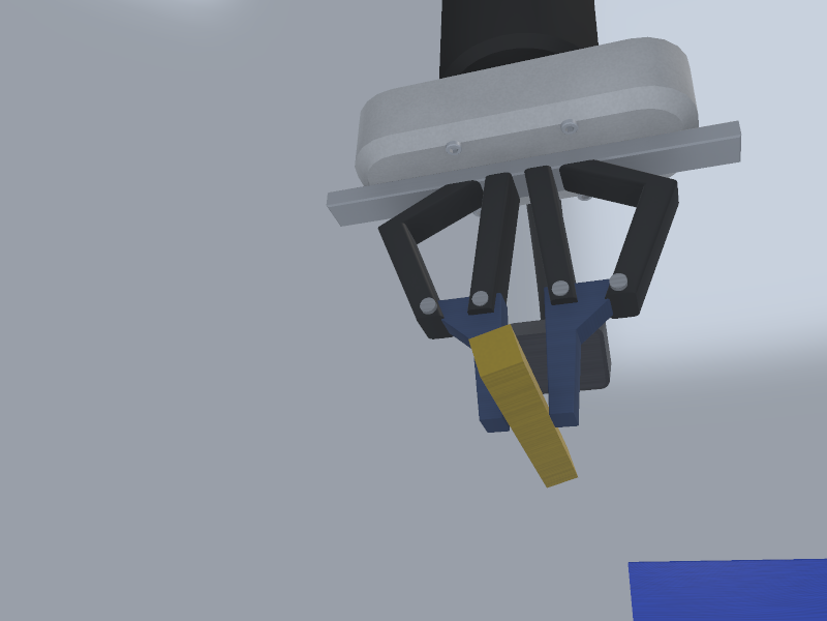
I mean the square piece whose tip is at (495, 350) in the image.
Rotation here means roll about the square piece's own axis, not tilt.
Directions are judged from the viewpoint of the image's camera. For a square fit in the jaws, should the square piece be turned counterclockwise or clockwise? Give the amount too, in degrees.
clockwise, 16°
